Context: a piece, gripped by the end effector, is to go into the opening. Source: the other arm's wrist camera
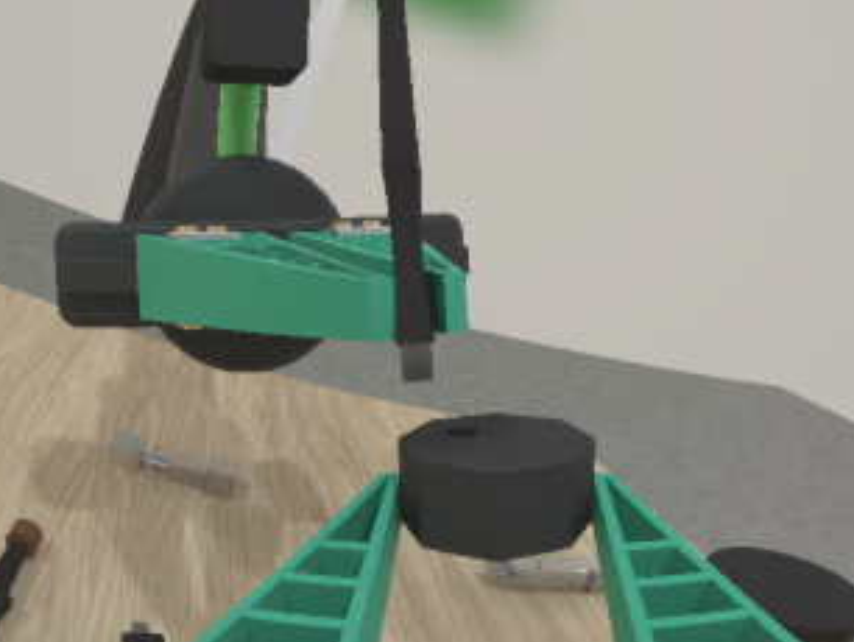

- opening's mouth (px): (462, 432)
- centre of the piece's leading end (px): (419, 380)
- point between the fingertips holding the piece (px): (420, 306)
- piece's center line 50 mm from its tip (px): (394, 62)
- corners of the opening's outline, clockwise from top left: (448, 428), (476, 428), (476, 436), (446, 436)
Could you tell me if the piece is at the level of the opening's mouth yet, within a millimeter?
no
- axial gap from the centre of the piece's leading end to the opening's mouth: 14.1 mm
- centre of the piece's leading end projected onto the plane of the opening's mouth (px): (420, 466)
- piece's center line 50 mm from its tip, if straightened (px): (421, 52)
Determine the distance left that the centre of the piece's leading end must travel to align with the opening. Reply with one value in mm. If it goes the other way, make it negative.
-6.8
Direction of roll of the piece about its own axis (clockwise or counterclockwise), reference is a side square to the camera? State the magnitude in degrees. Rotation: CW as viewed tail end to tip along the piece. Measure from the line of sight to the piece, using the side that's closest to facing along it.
Hard to tell from this view: somewhere between 38° clockwise and 4° counterclockwise. A closer look or another angle would help.
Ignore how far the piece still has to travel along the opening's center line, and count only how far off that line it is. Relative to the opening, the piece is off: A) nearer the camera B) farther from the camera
A
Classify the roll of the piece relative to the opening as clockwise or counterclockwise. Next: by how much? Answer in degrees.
Can't tell exactly from this view: somewhere between 24° clockwise and 18° counterclockwise. A closer look or another angle would help.
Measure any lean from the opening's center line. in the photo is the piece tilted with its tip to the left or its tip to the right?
right
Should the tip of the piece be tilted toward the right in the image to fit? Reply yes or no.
no
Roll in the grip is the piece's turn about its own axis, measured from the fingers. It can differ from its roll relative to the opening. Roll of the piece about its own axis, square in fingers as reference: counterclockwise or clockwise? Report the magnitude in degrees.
Can't tell exactly from this view: probably between 31° clockwise and 11° counterclockwise. A closer look or another angle would help.
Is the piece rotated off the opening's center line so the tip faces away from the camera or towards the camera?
towards
